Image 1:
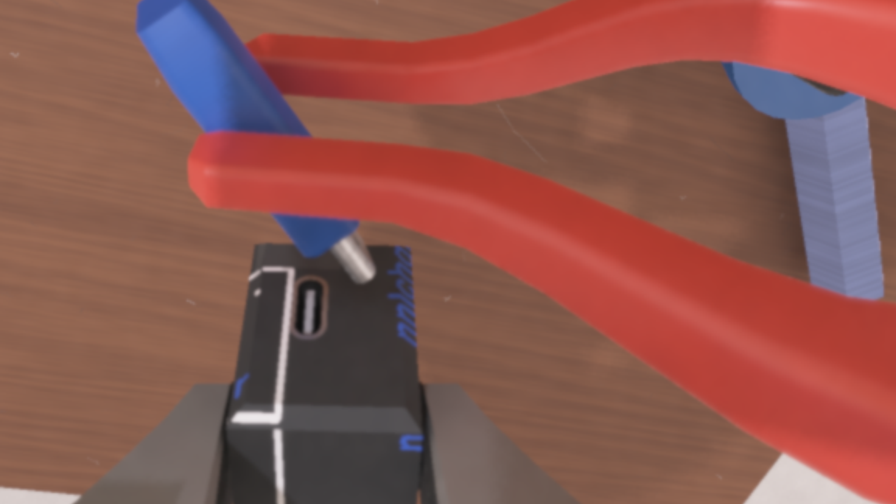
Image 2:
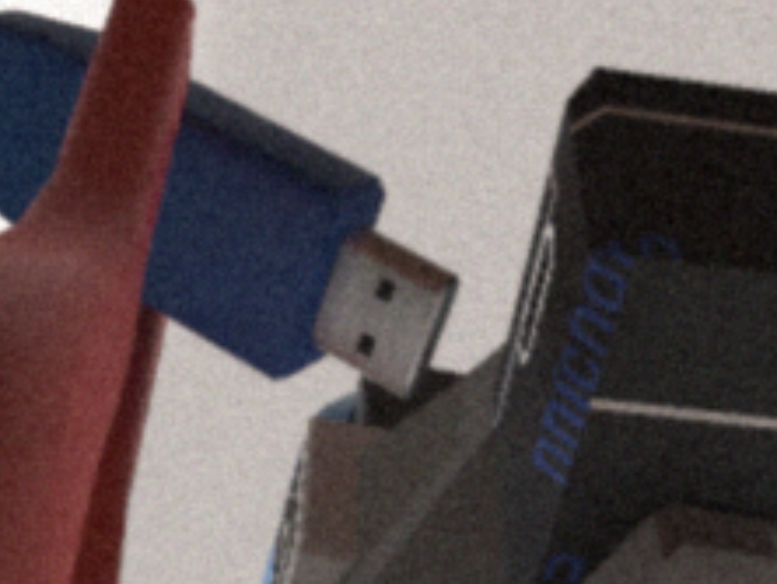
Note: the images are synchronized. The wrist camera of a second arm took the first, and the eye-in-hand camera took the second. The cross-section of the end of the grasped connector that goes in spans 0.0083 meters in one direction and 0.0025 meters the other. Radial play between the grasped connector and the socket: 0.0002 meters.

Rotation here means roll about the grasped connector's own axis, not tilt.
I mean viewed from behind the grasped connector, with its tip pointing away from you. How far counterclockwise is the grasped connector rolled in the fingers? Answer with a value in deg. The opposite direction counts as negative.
20

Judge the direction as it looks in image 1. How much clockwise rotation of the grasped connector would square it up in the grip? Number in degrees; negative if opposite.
20

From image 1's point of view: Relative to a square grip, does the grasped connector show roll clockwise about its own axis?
No

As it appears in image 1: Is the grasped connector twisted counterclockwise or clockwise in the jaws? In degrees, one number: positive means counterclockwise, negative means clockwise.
20

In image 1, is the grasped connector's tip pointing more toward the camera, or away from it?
Away
